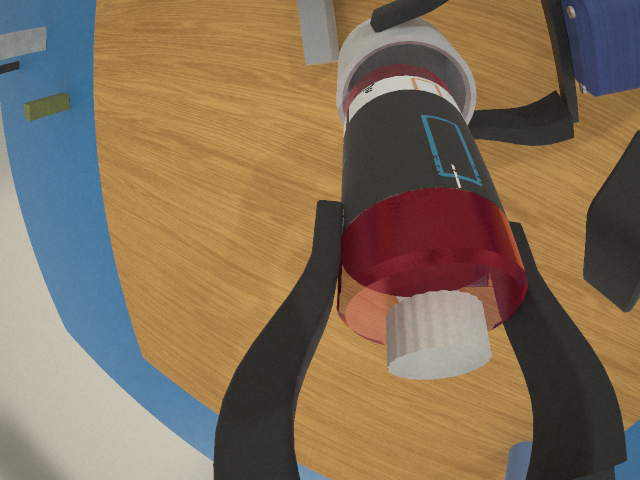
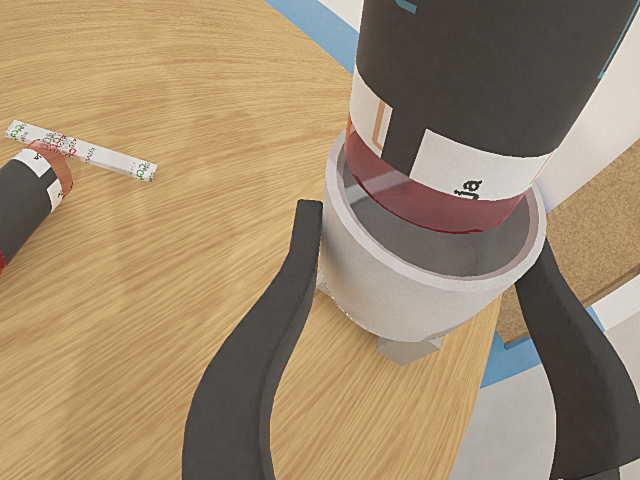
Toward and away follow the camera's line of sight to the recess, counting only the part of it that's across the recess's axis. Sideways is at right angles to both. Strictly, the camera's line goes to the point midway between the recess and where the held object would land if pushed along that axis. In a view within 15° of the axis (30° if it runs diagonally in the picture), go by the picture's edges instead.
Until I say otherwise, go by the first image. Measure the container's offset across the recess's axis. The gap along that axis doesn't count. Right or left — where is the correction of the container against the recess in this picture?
Right
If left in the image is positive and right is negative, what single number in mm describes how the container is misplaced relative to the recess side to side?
+4.5 mm
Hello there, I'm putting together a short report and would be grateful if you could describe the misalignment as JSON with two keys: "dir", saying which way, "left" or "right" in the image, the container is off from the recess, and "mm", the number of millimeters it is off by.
{"dir": "left", "mm": 4.5}
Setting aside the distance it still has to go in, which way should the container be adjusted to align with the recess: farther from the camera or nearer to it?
Nearer
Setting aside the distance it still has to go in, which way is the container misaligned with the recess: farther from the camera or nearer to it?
Farther
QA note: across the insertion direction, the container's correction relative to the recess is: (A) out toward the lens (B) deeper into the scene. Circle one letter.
A
